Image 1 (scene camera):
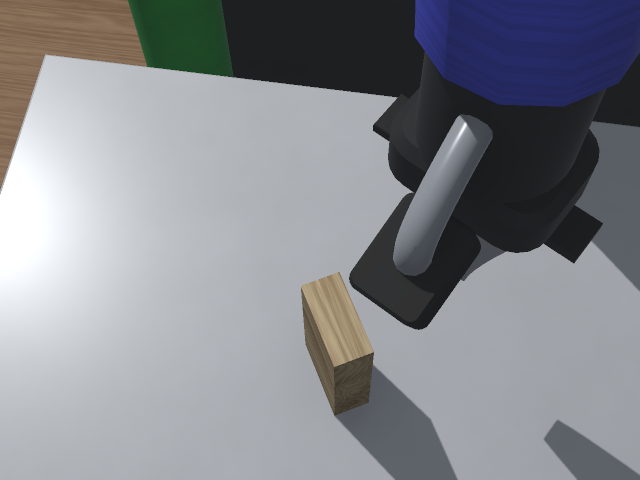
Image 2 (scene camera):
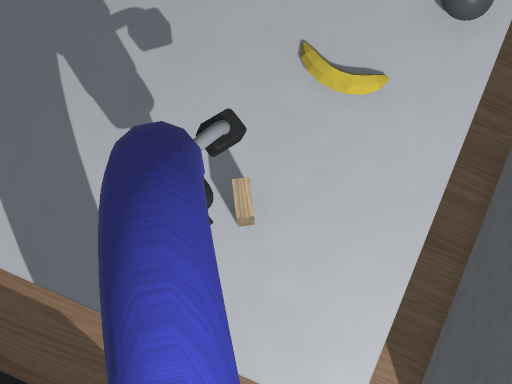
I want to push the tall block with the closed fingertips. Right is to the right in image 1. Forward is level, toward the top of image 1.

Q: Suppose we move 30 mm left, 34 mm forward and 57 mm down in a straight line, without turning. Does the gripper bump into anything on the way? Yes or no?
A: No
